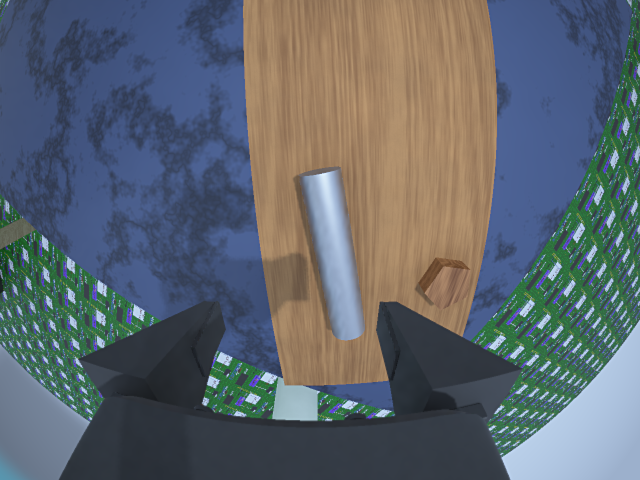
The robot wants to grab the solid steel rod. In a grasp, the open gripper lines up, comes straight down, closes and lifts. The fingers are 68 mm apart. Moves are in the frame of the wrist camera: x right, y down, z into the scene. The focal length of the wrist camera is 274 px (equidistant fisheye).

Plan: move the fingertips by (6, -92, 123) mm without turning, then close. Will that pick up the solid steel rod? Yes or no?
No
